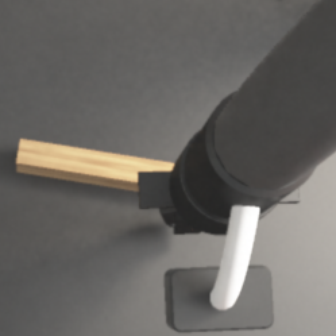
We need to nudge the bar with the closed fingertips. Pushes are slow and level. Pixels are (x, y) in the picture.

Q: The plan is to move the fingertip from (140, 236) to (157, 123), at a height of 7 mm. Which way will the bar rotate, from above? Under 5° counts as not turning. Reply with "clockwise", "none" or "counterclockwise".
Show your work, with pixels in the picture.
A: In the picture, it goes mostly up.
The center of mass is at (104, 169).
The push's line passes right of the center of mass.
Pushing up, right of the center of mass, turns it counterclockwise.
Answer: counterclockwise
